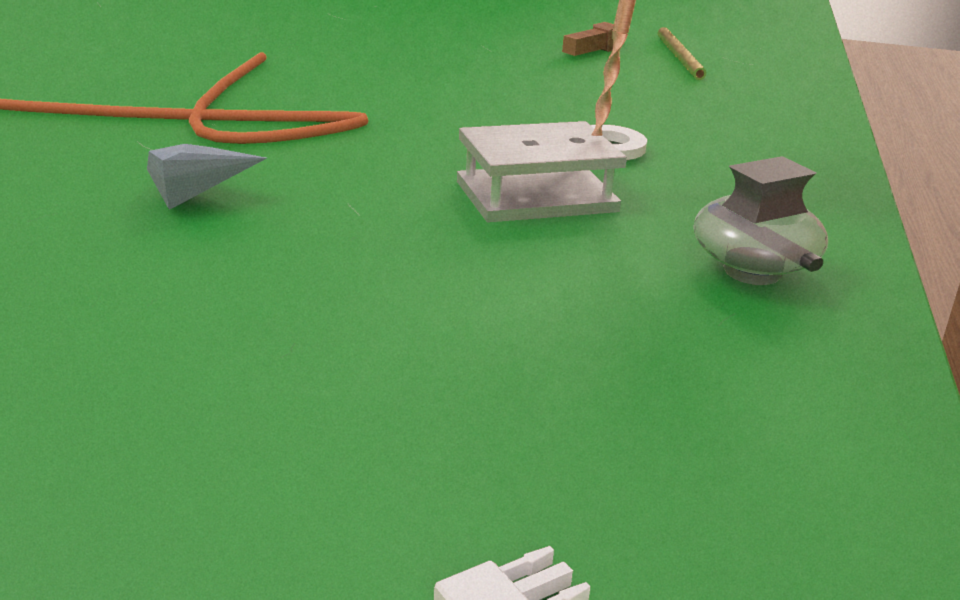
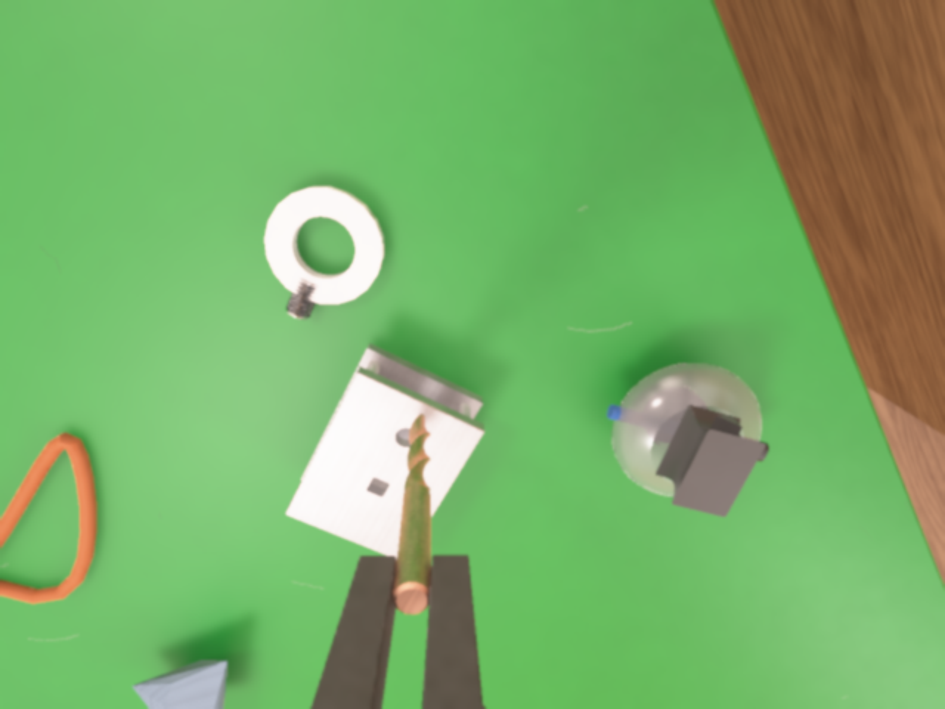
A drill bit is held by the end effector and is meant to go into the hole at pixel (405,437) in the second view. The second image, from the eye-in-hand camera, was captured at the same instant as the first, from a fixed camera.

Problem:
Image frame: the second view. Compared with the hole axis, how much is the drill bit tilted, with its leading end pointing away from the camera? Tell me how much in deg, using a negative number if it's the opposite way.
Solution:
7
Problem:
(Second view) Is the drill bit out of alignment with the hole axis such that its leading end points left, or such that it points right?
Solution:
left
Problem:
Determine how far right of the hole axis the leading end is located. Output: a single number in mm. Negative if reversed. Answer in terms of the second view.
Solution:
4
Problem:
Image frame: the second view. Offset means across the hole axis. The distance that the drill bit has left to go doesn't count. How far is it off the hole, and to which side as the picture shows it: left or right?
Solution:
4 mm to the right
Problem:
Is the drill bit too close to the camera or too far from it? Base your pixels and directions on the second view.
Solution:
Too close
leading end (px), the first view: (596, 135)
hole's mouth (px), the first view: (577, 140)
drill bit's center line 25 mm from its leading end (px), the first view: (607, 86)
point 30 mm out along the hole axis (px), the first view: (583, 81)
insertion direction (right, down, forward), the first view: [-0.05, 0.88, 0.48]
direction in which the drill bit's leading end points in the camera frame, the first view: [-0.17, 0.89, 0.43]
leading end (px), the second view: (420, 423)
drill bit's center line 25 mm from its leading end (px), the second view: (419, 453)
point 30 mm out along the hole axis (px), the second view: (397, 485)
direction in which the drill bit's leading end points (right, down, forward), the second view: [-0.07, -0.27, 0.96]
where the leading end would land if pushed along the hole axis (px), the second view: (421, 419)
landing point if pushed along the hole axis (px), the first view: (596, 140)
